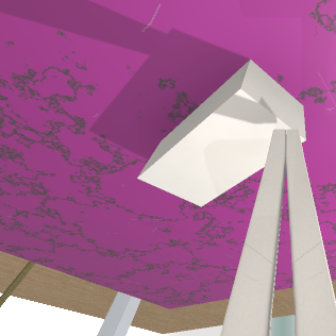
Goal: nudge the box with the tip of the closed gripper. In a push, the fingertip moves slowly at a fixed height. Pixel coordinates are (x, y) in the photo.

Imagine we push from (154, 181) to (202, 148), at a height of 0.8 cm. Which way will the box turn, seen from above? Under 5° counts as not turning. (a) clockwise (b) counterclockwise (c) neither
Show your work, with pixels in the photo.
In the photo, it goes mostly right.
The center of mass is at (223, 140). Projected to the push's height, it's at (226, 131).
The push's line passes through the center of mass.
Pushing right, through the center of mass, slides it with almost no turn.
Answer: c
